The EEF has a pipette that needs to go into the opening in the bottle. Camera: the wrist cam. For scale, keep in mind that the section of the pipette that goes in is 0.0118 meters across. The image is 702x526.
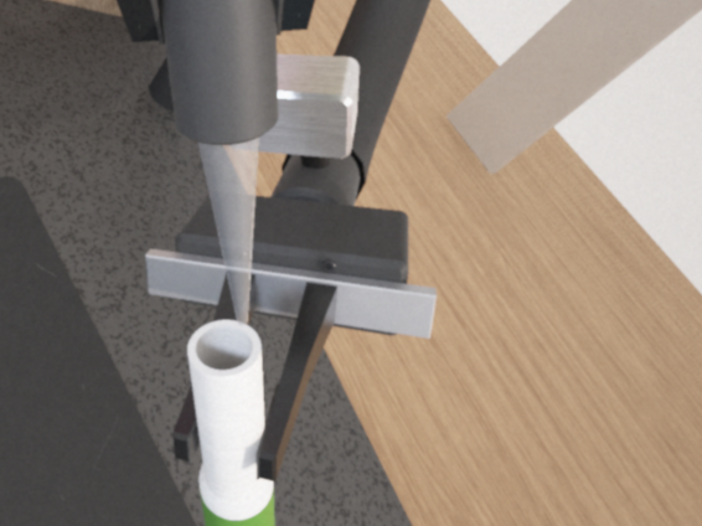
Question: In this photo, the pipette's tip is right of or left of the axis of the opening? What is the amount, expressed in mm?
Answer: 5 mm right
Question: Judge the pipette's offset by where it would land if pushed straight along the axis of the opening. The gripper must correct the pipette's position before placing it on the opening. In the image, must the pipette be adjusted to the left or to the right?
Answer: To the left
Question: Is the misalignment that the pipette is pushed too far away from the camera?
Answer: No
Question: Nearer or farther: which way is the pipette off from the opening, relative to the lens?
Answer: Nearer
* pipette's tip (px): (242, 321)
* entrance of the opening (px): (224, 346)
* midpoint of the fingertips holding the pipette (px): (218, 18)
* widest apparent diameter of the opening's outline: 58 px
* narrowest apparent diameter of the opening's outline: 44 px
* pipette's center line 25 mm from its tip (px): (235, 234)
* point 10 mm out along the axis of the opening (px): (221, 317)
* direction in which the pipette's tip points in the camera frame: [0.07, 0.84, 0.54]
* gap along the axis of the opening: 11 mm
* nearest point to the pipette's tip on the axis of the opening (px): (221, 312)
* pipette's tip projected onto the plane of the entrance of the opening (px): (244, 356)
